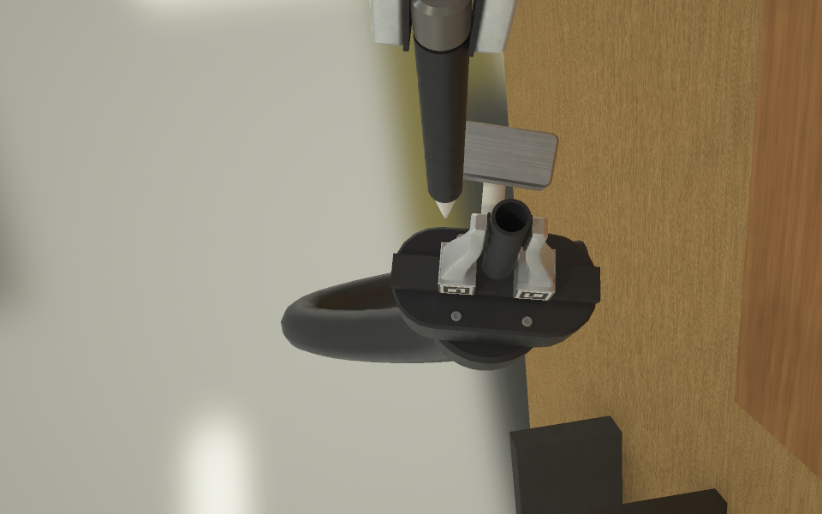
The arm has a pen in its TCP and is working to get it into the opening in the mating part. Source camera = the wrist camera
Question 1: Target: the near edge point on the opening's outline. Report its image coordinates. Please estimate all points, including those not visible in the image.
[509, 232]

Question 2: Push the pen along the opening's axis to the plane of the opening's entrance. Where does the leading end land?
[445, 217]

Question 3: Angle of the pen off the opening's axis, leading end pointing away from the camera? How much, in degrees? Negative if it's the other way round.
0

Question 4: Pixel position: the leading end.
[445, 217]

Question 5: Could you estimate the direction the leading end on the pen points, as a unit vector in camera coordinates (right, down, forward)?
[0.07, 0.29, 0.95]

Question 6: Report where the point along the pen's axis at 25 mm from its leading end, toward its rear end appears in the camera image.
[445, 188]

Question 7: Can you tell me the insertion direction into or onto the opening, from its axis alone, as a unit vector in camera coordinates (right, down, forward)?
[0.07, 0.29, 0.95]

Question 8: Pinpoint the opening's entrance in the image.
[511, 217]

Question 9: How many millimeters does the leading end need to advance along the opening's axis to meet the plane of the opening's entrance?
0 mm

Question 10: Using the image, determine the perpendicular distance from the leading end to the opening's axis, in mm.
23
